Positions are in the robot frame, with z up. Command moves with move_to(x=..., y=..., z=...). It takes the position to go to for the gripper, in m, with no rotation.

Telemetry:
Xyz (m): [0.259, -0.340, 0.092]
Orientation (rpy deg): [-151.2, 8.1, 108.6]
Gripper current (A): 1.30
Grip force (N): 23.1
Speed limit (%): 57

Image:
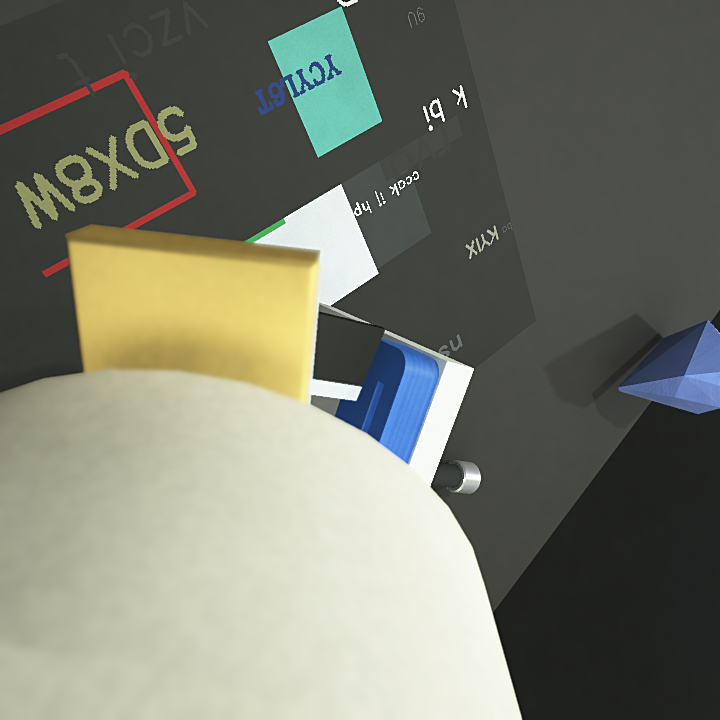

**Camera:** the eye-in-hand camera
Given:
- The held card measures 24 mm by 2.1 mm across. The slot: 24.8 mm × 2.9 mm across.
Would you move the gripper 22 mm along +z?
move_to(x=0.259, y=-0.340, z=0.114)
